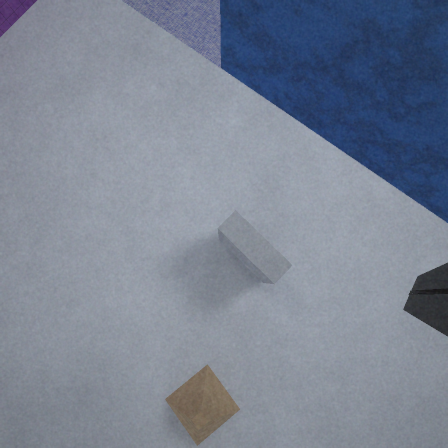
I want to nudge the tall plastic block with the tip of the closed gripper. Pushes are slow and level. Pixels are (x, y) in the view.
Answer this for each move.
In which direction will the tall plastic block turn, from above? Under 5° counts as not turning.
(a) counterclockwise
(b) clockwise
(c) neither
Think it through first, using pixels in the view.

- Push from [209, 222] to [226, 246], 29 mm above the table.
Center of mass: [250, 250]
Looking along the push, its line passes 17 mm right of the center of mass.
Pushing on the right turns it counterclockwise.
Answer: a
